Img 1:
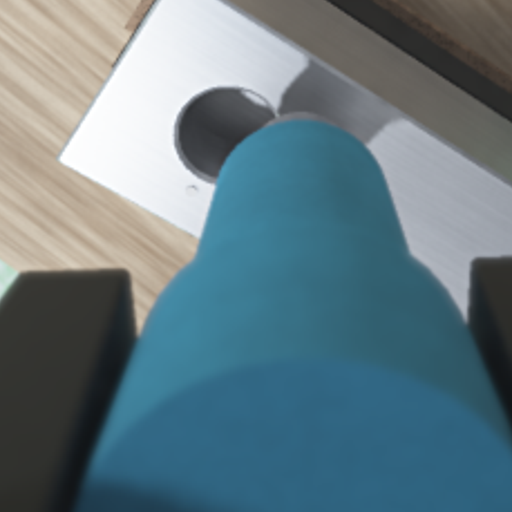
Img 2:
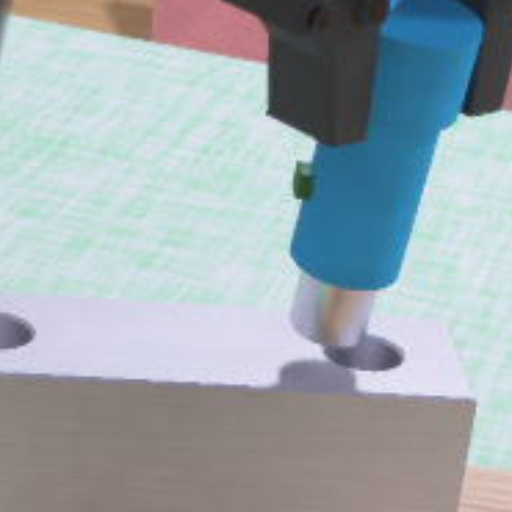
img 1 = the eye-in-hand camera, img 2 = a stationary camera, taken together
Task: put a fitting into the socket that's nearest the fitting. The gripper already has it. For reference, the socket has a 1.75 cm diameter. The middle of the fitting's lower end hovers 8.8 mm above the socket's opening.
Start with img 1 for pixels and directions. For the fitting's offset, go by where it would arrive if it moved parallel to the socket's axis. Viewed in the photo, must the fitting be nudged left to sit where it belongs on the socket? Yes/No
Yes
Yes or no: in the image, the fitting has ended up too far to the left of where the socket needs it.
No
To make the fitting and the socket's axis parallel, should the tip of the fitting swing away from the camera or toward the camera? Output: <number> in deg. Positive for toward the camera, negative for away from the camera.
8.3
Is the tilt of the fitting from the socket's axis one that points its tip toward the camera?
No
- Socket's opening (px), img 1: (229, 137)
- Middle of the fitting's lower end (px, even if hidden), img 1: (300, 162)
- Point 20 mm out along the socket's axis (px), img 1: (218, 198)
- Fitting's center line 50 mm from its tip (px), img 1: (304, 346)
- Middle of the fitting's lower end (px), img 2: (326, 326)
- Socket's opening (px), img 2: (363, 351)
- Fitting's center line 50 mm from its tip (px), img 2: (382, 120)
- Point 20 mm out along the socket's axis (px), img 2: (375, 269)
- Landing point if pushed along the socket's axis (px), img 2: (321, 362)
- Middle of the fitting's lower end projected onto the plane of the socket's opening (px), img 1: (299, 138)
